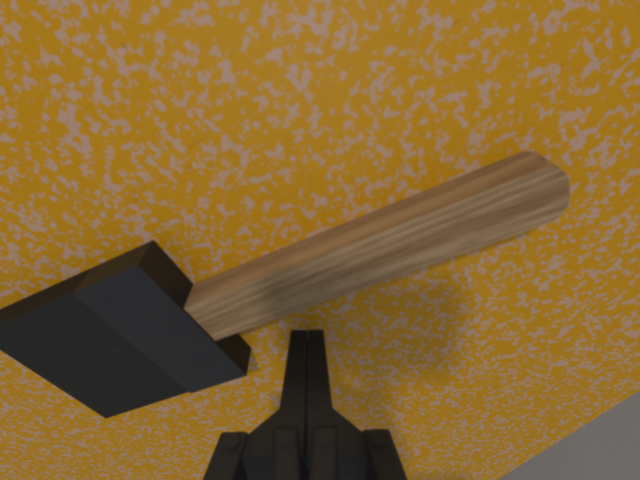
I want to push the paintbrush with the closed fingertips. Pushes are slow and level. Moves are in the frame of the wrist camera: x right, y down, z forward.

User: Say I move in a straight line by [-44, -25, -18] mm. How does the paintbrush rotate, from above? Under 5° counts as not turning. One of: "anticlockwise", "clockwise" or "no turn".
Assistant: anticlockwise
